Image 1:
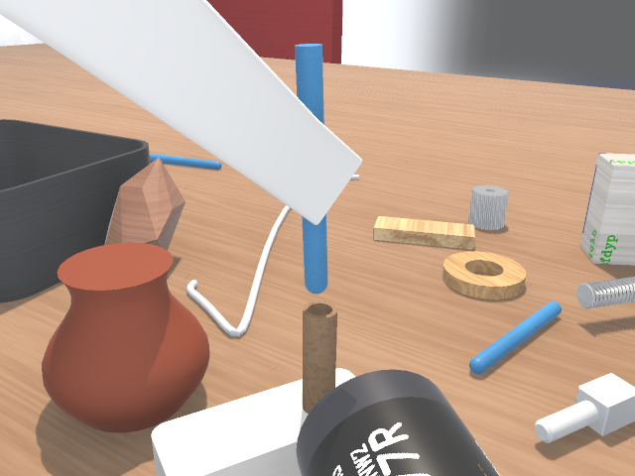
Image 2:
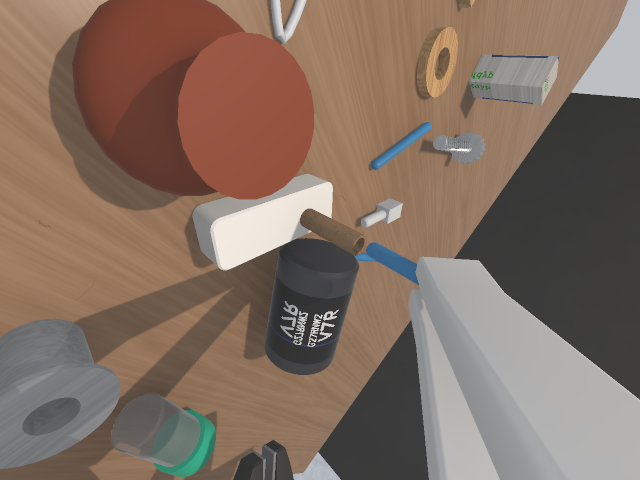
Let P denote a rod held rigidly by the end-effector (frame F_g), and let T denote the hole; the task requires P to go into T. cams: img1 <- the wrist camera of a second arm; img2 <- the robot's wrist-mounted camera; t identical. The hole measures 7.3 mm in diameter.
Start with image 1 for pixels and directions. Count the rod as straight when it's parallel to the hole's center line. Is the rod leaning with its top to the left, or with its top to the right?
Top to the left
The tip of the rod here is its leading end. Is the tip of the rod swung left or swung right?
It's swung right.
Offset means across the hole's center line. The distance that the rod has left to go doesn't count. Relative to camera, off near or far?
Far
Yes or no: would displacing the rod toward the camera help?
Yes
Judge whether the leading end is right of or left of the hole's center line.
Left
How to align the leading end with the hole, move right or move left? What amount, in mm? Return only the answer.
1 mm right
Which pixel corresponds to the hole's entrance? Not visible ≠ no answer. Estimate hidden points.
[320, 309]
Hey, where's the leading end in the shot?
[316, 292]
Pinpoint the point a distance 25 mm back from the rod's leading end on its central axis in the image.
[314, 213]
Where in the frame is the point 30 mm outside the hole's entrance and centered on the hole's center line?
[321, 214]
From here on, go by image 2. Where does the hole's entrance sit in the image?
[359, 245]
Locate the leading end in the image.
[368, 247]
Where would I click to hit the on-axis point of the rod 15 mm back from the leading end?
[396, 262]
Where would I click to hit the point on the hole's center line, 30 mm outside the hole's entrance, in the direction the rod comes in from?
[419, 277]
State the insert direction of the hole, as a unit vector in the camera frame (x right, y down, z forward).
[-0.70, -0.40, 0.59]
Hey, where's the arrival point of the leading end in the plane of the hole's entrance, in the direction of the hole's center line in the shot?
[359, 242]
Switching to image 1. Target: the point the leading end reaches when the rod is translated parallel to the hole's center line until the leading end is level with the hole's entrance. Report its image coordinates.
[316, 307]
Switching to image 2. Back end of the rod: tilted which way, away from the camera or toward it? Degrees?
Toward the camera, 2°
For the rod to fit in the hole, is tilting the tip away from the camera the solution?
No
